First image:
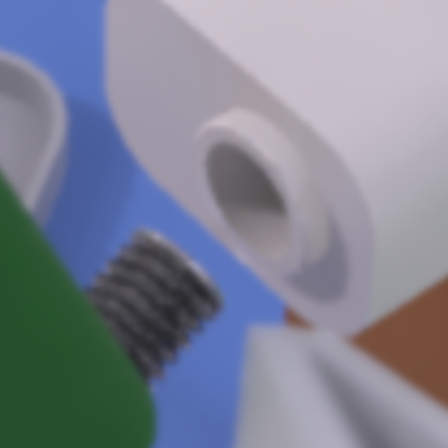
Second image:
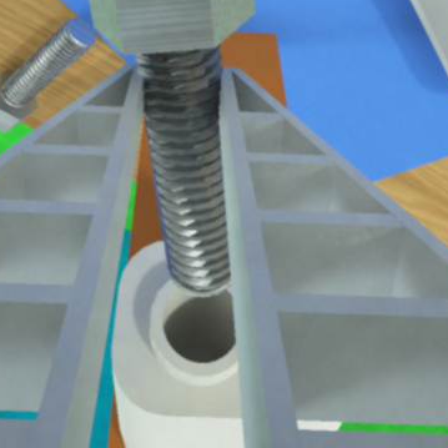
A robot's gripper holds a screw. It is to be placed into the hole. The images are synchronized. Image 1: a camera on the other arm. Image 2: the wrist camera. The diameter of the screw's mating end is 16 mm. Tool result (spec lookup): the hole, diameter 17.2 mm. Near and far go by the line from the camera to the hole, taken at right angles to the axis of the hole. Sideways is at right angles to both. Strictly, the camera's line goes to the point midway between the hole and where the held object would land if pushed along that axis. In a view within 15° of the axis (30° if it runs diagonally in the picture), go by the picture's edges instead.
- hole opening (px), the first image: [247, 200]
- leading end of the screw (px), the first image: [181, 267]
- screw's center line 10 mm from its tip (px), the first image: [132, 322]
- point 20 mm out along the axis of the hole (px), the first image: [129, 271]
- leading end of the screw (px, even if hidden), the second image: [205, 267]
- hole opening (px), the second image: [201, 318]
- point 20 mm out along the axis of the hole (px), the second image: [206, 274]
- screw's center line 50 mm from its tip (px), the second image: [178, 58]
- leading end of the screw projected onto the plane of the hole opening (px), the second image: [202, 291]
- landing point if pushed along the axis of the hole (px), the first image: [245, 228]

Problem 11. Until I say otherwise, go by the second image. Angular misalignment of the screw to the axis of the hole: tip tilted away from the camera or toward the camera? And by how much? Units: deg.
toward, 16 degrees

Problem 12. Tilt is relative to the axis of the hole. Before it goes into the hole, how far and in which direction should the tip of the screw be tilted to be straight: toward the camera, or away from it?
16° away from the camera

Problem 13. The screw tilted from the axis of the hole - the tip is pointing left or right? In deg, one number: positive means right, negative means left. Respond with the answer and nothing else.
10

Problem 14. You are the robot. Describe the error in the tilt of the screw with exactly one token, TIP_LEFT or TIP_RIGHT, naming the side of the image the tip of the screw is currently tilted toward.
TIP_RIGHT

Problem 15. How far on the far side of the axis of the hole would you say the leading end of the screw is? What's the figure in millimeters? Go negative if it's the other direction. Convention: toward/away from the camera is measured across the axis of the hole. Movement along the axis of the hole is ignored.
5.8

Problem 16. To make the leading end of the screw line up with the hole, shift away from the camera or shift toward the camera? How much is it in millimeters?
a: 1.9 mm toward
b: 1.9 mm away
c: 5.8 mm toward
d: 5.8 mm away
c

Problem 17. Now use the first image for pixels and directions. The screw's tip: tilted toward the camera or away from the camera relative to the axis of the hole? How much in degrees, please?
toward, 10 degrees

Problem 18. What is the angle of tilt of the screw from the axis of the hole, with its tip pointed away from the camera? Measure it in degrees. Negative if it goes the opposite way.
-10
